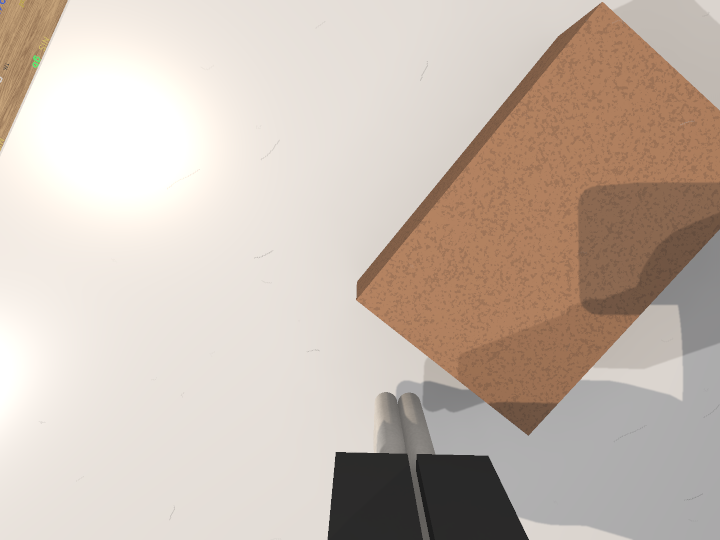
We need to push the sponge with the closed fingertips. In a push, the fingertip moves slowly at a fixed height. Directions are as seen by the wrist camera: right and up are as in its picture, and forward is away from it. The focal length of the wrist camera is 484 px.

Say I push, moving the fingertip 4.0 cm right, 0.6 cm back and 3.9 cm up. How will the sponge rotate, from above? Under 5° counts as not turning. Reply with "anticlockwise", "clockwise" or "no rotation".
anticlockwise

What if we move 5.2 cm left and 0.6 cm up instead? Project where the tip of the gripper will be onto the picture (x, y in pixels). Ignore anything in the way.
(242, 405)
